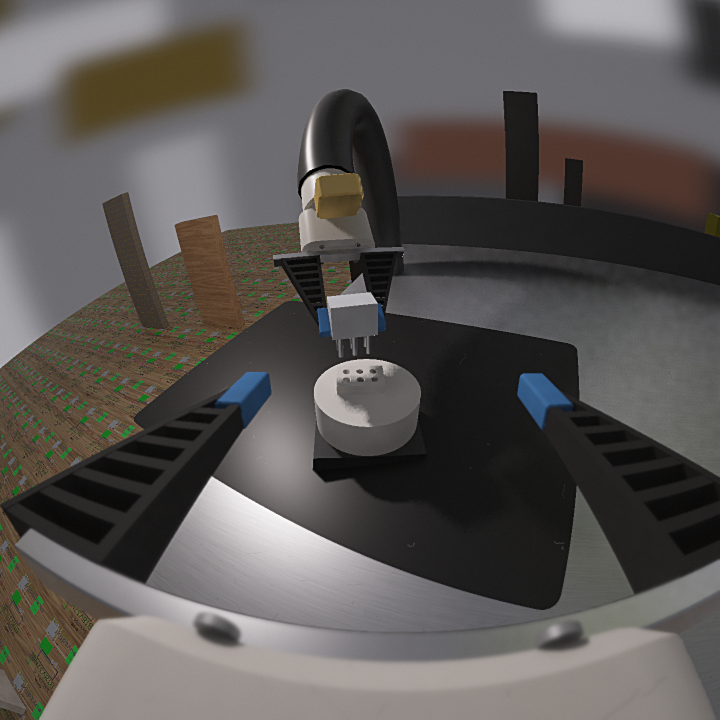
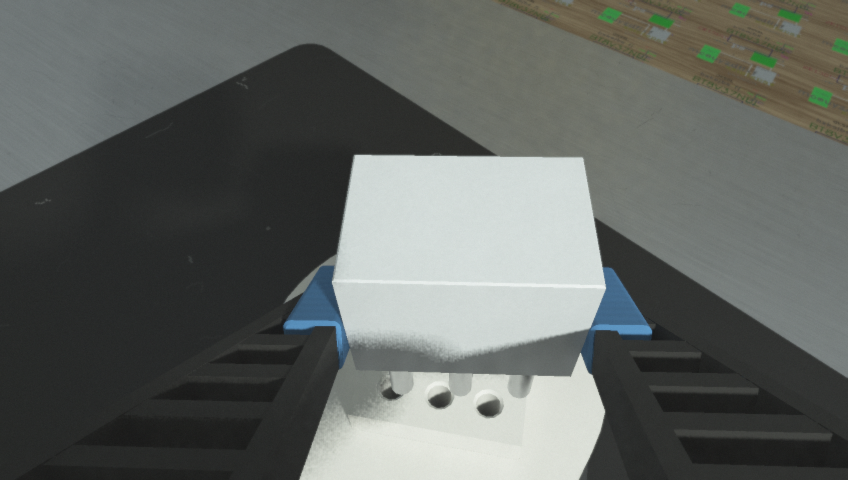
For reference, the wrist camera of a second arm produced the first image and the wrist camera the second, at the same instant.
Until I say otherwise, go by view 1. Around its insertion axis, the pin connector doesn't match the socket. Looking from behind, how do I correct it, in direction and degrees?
Clockwise by 9°
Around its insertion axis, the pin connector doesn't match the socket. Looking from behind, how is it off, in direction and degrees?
Counter-clockwise by 9°
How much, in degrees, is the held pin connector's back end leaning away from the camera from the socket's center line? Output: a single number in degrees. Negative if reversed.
1
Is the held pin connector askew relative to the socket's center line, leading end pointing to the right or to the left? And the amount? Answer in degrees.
Right, 2°
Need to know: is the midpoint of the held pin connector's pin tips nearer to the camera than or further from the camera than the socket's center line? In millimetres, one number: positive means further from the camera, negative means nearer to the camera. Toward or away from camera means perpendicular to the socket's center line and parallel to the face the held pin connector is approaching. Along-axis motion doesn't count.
7
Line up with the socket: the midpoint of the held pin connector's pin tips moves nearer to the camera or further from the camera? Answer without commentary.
Nearer
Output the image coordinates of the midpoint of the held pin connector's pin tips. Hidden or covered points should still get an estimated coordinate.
(353, 350)
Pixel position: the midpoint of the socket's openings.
(360, 375)
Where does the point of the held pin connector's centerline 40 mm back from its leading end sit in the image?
(351, 308)
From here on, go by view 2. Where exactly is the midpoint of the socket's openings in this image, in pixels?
(443, 373)
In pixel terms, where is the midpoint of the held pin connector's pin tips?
(460, 359)
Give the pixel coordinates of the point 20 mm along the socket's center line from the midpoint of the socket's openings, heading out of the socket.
(441, 331)
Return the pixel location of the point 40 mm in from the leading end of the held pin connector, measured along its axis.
(465, 244)
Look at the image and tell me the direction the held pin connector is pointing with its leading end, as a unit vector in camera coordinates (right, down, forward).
[0.03, 0.62, 0.79]
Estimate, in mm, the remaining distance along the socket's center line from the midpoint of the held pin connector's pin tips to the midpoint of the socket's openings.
22 mm
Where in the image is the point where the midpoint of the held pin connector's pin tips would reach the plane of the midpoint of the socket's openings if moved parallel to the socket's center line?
(460, 402)
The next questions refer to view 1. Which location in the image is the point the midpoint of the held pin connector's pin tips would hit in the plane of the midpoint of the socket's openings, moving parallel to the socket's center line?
(354, 371)
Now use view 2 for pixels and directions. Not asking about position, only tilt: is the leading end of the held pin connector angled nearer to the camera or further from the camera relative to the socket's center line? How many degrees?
Further, 2°
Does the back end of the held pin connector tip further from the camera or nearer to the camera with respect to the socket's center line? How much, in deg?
Nearer, 2°
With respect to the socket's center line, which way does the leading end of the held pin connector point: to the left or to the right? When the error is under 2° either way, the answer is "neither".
neither
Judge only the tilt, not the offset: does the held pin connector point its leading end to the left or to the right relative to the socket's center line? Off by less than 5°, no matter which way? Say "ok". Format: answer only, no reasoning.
ok
